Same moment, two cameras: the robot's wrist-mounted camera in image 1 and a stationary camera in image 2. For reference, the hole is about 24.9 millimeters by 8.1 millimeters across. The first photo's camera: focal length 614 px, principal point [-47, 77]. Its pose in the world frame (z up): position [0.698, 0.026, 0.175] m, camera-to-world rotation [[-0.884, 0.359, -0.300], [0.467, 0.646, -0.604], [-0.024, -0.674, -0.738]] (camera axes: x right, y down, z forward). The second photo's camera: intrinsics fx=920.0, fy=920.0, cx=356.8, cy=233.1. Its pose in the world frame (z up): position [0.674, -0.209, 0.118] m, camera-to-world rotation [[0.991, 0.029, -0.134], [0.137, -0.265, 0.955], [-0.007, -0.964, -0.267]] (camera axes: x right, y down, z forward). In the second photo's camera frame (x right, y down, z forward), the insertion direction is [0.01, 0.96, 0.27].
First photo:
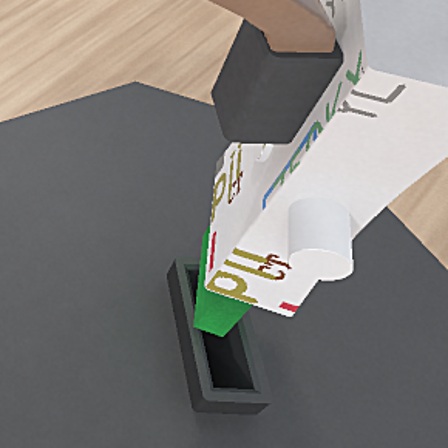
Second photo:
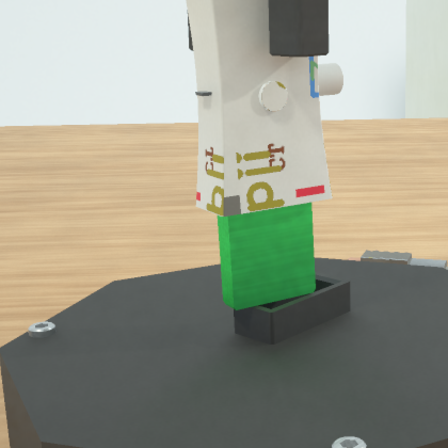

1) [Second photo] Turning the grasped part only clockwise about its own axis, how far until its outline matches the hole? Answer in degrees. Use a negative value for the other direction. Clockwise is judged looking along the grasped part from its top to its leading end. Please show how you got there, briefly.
Across its leading end, its midline runs from [230, 307] to [307, 289]
Matched to the hole, that would run from [238, 310] to [299, 287]
So it's rolled about 18° clockwise
=> -18

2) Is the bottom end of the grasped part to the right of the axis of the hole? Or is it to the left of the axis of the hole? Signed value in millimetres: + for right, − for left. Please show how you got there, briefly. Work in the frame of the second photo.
Leading end at [270, 298], hole at [293, 290]
Gap along the axis ≈ 0.3 mm
Pushed straight in, it lands at [270, 299]
Its miss has a component of 23.3 px left
Scale that way ≈ 4.02 px/mm
Offset = 23.3 / 4.02 = 5.8 mm
=> -5.8

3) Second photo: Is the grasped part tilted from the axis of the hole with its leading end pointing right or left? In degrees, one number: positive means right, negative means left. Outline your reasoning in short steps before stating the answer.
Leading end at [270, 298]
50 mm back along its center line: [258, 94]
If it were straight, that would be at [263, 94]
The difference has a component of 4.7 px left
At about 4.32 px/mm, that's 4.7 / 4.32 = 1.1 mm
Its top leans asin(1.1 / 50) = 1° that way, so its leading end points right
=> 1

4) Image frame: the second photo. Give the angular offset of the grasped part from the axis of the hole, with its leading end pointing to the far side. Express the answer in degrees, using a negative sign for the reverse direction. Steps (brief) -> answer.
If it were straight, the grasped part would be seen about 71° from end-on
It's seen about 72° from end-on
Its top leans 72 - 71 = 1° to the far side, so its leading end points to the near side
=> -1

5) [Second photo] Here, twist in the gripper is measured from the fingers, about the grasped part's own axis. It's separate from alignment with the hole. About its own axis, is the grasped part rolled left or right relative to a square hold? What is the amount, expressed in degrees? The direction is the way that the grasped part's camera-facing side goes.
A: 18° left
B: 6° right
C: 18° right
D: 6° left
A

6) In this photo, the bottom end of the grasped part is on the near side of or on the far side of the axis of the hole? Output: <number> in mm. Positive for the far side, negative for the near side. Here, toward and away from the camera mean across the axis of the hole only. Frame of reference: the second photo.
-6.2

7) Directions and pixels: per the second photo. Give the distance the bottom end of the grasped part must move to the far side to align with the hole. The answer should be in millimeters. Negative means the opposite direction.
6.2
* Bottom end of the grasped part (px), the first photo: [211, 284]
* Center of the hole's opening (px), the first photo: [220, 324]
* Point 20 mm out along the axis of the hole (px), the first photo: [251, 283]
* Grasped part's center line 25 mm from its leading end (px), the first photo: [252, 229]
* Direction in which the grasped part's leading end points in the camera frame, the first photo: [-0.01, 0.67, 0.74]
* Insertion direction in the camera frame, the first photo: [0.02, 0.67, 0.74]
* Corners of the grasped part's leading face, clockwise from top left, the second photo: [225, 304], [302, 287], [313, 292], [236, 310]
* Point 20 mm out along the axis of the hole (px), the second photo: [291, 214]
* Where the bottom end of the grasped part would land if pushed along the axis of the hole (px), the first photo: [210, 285]
